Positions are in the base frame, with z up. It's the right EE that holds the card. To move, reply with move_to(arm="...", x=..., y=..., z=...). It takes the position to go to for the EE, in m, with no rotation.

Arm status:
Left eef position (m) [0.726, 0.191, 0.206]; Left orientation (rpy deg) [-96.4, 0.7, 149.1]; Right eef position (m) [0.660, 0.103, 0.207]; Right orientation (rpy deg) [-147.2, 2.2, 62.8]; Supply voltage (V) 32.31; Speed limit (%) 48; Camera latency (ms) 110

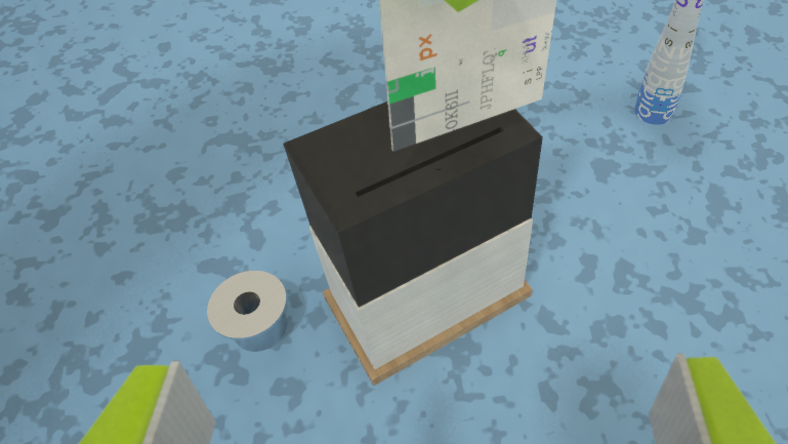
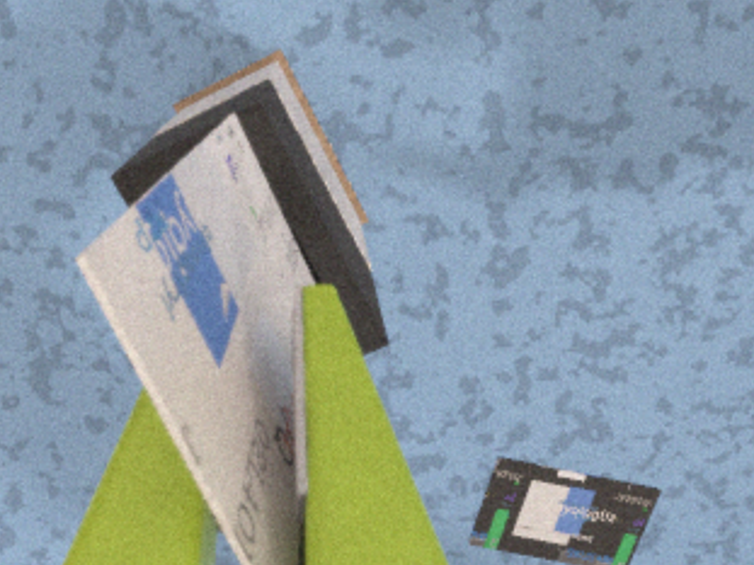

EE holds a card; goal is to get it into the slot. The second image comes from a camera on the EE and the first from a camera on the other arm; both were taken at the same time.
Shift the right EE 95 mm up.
move_to(arm="right", x=0.660, y=0.103, z=0.302)
